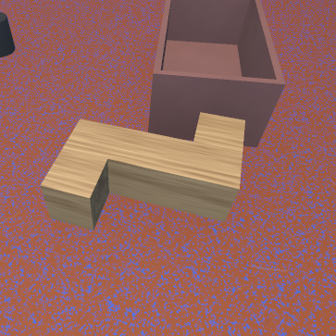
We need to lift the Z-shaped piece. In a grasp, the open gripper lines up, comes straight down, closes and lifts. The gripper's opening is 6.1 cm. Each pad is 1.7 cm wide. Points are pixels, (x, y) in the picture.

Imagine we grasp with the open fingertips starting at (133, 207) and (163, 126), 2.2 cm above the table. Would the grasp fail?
No.
